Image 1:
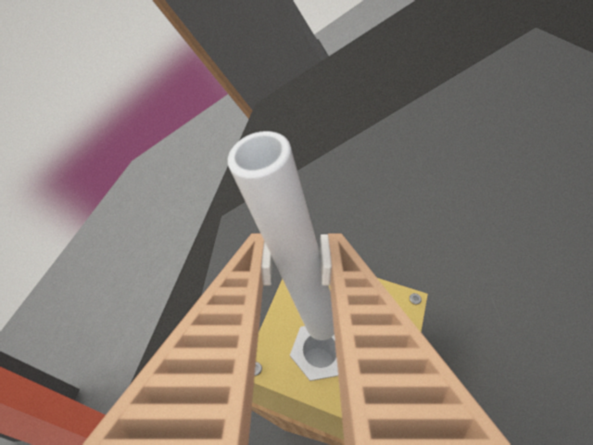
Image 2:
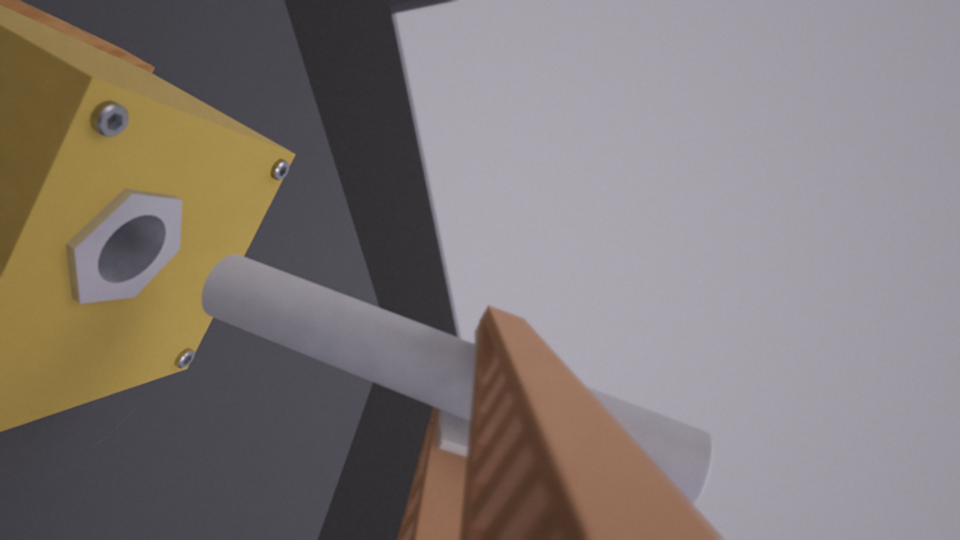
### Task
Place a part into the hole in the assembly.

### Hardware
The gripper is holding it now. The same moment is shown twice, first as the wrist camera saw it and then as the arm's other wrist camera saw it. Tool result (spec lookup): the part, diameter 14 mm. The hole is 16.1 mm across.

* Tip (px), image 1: (322, 323)
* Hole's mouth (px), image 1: (320, 349)
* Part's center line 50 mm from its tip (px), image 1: (300, 266)
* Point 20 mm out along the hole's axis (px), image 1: (322, 334)
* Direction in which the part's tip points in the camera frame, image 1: [0.19, 0.58, 0.79]
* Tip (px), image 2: (226, 285)
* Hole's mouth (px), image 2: (133, 249)
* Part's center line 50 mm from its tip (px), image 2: (442, 370)
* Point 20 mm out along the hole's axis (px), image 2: (213, 296)
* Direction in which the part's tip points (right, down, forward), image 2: [-0.93, -0.33, 0.17]
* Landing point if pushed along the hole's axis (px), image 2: (153, 242)
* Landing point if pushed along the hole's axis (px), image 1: (320, 339)
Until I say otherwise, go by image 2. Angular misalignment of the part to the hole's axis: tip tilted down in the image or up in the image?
Down
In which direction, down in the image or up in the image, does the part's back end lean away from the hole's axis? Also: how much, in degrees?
Up, 8.2 degrees
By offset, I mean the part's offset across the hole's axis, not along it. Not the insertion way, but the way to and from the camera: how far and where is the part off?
3.8 mm too far from the camera
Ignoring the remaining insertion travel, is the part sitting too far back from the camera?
Yes.
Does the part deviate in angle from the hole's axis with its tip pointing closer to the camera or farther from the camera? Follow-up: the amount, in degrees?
Farther, 7.5 degrees
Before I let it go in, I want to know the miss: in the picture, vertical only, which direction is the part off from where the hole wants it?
Up
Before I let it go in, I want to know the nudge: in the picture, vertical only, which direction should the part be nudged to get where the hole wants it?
Down
